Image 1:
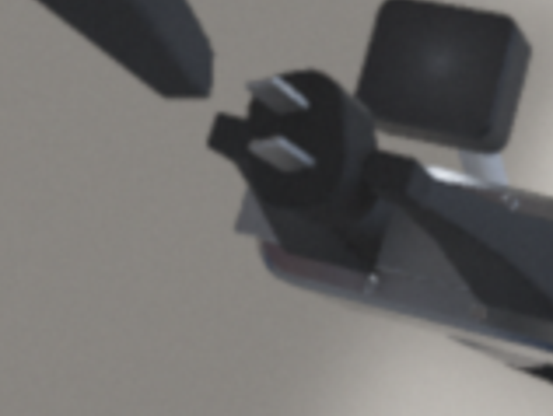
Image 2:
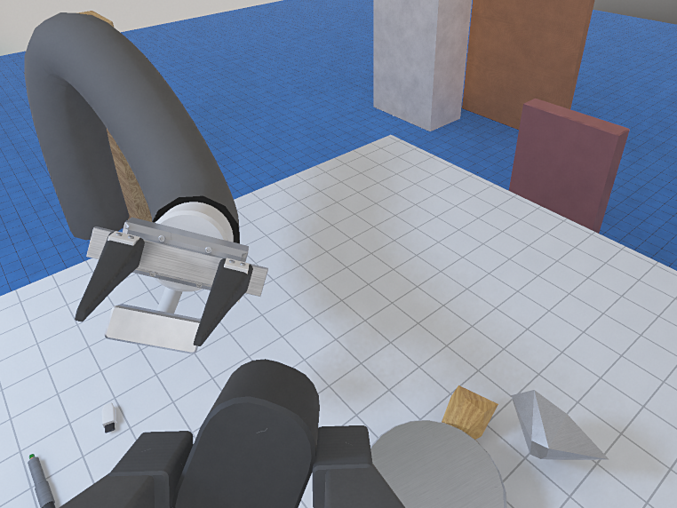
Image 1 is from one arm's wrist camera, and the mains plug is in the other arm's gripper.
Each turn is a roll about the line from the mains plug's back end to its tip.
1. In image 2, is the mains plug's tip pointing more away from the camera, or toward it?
away
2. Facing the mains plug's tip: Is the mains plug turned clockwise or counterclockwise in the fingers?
counterclockwise
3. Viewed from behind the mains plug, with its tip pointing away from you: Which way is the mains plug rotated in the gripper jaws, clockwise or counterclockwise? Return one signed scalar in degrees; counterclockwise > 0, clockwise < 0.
-22.9
